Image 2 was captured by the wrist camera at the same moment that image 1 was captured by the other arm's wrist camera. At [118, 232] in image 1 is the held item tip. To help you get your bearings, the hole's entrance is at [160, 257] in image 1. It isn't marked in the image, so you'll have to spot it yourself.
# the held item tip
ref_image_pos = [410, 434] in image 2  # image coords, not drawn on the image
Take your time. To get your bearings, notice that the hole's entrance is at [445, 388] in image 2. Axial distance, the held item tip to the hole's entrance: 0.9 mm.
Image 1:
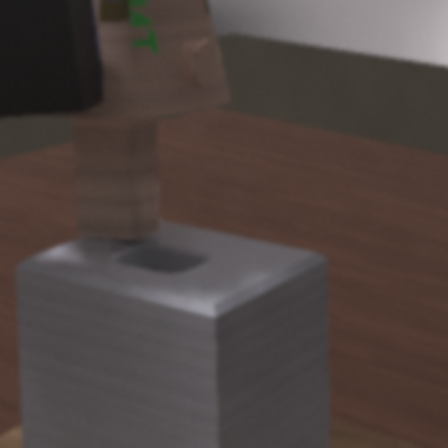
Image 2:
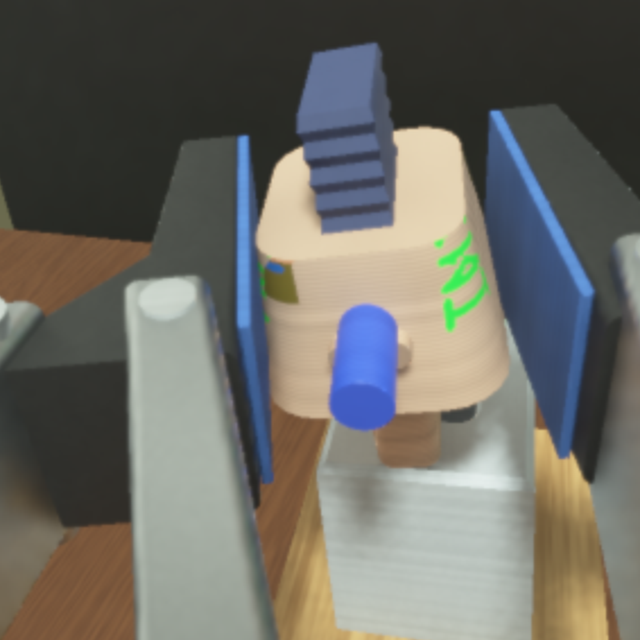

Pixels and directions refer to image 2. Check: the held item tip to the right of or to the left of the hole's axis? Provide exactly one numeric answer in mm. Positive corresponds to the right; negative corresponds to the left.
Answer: -4.8
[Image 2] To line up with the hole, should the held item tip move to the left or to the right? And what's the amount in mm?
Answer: Right, 4.8 mm
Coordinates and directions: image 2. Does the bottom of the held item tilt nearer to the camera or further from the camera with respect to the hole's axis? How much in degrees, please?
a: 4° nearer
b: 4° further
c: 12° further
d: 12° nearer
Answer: b
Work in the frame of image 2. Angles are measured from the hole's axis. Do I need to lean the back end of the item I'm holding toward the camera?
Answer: No.
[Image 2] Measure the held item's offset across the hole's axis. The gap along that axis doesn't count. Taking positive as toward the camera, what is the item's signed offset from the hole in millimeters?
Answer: +10.3 mm
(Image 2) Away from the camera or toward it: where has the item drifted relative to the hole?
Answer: Toward it
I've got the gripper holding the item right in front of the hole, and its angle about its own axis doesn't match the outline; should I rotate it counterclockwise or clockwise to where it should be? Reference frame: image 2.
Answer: Rotate it 5° clockwise.
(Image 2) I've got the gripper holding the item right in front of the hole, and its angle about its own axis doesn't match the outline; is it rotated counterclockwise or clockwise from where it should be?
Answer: It's rotated 5° counterclockwise from where it should be.
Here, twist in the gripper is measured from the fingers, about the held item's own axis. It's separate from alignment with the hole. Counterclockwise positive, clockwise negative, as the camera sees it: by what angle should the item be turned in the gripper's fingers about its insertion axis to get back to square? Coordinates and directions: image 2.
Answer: 9°
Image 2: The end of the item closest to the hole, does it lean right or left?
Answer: It leans right.
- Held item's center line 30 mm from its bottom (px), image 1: [111, 32]
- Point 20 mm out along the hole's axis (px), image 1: [156, 121]
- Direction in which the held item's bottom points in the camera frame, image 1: [0.04, 1.00, 0.00]
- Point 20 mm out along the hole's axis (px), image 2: [440, 265]
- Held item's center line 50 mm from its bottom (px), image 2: [339, 77]
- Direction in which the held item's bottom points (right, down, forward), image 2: [0.23, 0.82, 0.53]
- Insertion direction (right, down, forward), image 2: [0.13, 0.87, 0.48]
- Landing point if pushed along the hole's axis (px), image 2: [411, 440]
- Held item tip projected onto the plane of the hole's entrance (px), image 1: [119, 238]
